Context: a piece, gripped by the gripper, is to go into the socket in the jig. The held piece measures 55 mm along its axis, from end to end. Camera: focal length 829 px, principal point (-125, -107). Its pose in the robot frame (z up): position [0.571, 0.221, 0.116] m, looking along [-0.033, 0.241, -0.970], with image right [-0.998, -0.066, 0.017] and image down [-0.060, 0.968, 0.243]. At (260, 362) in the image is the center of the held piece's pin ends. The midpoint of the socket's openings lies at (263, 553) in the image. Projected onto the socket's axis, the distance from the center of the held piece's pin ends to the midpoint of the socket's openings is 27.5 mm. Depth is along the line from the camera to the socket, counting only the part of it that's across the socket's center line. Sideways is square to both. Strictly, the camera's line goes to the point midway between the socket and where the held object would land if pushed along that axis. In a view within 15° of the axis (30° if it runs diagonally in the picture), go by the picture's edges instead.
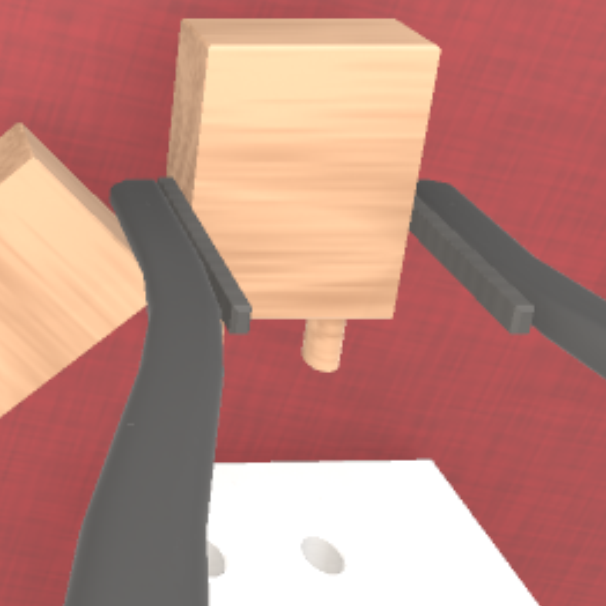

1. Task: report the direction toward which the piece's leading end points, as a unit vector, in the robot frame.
[-0.07, 1.00, 0.00]
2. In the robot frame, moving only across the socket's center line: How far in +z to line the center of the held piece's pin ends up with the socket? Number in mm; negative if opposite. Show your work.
Move right ≈ 4.0 mm, along [-0.85, -0.06, 0.52]
Move away from the camera ≈ -7.3 mm, along [-0.52, -0.03, -0.86]
z: 4.0 × 0.52 + -7.3 × -0.86 = 8.4 mm
So: +8.4
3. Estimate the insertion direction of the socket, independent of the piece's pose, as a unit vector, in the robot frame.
[-0.07, 1.00, 0.00]
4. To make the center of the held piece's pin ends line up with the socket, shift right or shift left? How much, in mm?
Right, 4.0 mm
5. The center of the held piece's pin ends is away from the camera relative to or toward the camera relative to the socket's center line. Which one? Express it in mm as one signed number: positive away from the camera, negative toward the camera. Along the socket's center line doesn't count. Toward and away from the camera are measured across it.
+7.3
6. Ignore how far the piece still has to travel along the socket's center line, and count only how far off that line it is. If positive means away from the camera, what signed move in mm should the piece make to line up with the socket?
-7.3 mm
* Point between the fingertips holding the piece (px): (275, 187)
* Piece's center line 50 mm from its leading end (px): (301, 66)
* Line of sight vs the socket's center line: 42 degrees
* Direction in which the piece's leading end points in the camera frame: [0.00, 0.97, 0.24]
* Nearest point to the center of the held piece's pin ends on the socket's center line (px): (285, 407)
